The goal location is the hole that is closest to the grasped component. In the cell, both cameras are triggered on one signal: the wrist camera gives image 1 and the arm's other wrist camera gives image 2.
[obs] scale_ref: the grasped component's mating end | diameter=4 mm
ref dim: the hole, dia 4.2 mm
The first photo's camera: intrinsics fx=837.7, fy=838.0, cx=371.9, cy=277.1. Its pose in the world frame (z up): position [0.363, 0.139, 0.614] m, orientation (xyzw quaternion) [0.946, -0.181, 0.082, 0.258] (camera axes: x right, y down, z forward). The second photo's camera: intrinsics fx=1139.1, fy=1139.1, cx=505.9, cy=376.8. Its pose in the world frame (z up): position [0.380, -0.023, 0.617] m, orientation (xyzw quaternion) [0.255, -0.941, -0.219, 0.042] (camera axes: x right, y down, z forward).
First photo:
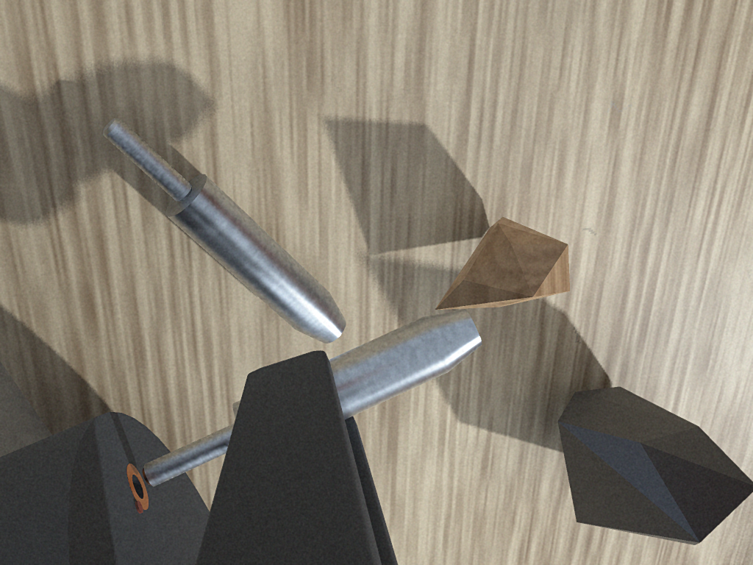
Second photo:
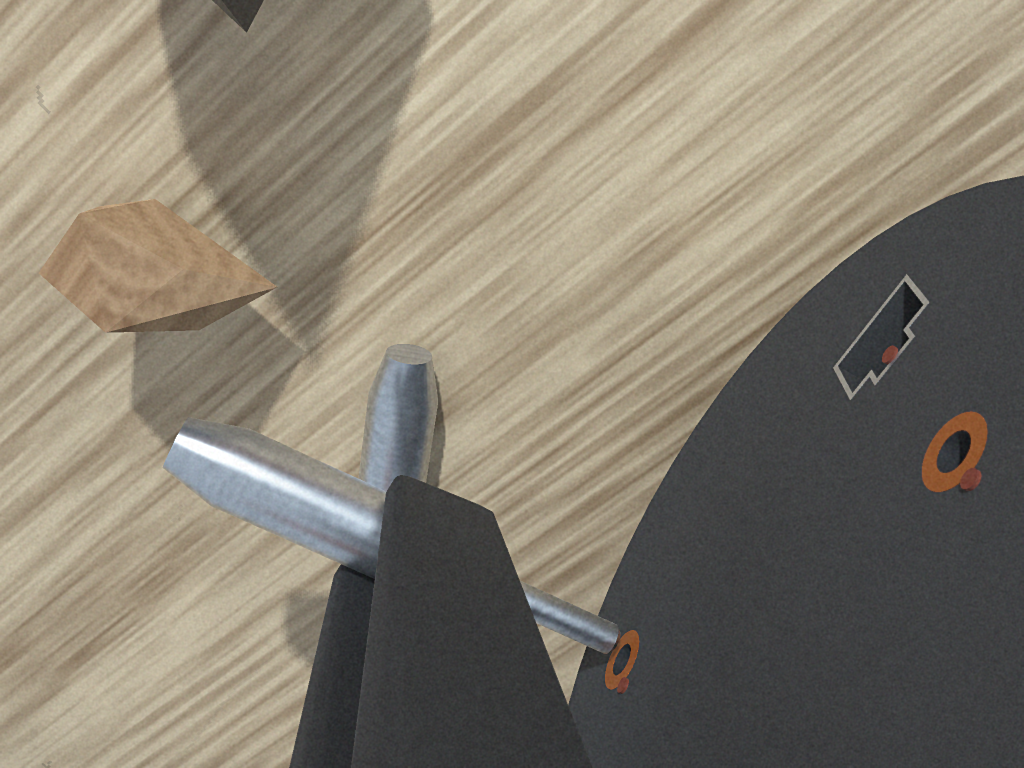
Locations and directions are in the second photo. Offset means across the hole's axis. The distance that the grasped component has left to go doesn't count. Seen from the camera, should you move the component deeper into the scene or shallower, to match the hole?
Shallower
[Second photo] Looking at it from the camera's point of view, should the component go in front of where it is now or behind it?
front
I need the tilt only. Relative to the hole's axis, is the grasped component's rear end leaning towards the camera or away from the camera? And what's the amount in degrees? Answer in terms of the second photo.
away, 1°
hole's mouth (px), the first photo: (137, 486)
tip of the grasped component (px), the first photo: (146, 476)
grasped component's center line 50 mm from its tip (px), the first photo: (420, 351)
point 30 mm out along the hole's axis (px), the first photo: (308, 413)
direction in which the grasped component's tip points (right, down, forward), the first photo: [-0.91, 0.41, -0.04]
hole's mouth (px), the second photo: (622, 659)
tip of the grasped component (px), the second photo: (614, 641)
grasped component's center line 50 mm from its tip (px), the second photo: (252, 477)
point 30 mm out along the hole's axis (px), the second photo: (411, 556)
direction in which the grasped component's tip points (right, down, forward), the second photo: [0.88, 0.43, 0.18]
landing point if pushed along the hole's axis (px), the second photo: (623, 645)
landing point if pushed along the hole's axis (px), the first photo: (139, 479)
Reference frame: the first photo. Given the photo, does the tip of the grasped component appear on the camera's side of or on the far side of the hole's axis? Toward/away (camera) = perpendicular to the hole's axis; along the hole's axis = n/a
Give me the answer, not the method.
far side
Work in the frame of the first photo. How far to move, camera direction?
2.1 mm toward the camera.
